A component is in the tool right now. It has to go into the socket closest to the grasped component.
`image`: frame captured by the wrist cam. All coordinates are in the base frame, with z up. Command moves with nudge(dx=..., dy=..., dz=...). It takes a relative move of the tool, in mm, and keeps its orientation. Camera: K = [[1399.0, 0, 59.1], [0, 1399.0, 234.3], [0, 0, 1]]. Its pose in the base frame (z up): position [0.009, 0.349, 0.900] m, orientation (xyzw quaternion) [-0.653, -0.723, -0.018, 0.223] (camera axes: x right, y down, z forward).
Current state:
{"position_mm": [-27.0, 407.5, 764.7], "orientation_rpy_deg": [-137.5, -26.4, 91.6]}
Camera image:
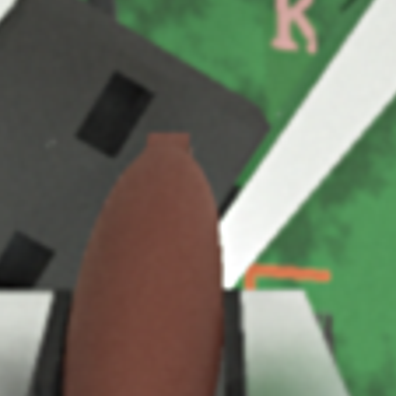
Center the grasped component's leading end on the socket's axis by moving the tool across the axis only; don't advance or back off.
nudge(dx=-3.3, dy=-7.9, dz=-0.2)

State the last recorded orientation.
[-137.5, -26.4, 91.6]
